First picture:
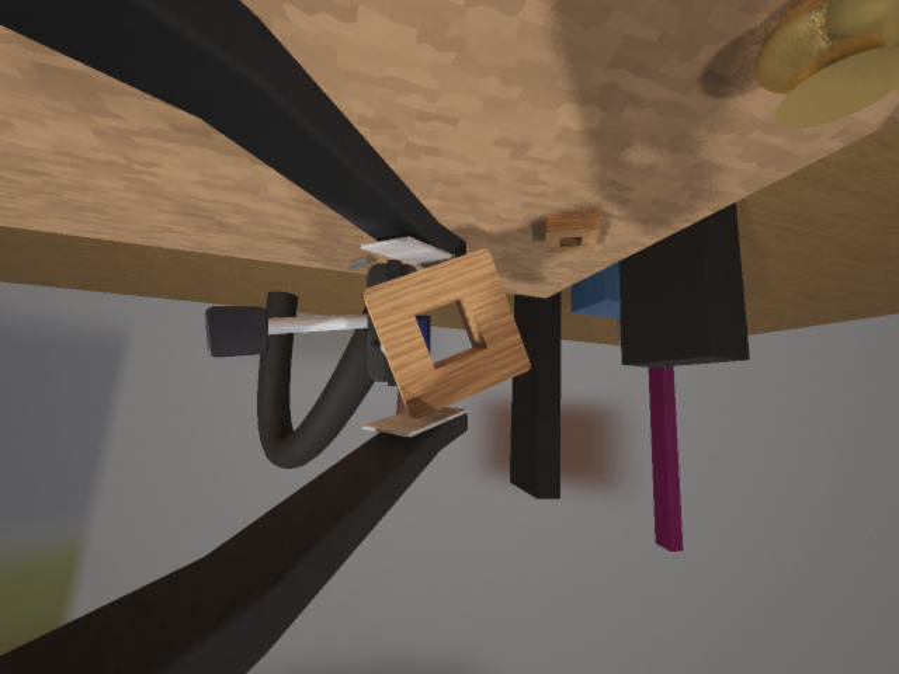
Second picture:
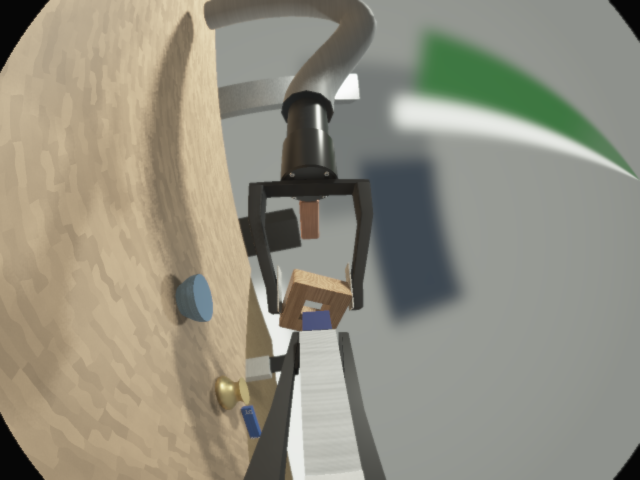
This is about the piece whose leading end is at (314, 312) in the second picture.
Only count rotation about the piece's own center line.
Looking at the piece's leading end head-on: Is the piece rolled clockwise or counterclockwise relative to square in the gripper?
clockwise

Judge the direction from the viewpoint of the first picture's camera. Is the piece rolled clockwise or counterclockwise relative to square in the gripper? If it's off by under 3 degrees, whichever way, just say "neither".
counterclockwise

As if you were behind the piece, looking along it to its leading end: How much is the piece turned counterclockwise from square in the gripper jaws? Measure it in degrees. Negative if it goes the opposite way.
+20.5

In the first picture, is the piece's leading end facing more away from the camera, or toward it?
away

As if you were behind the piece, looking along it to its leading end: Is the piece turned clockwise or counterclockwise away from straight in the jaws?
counterclockwise
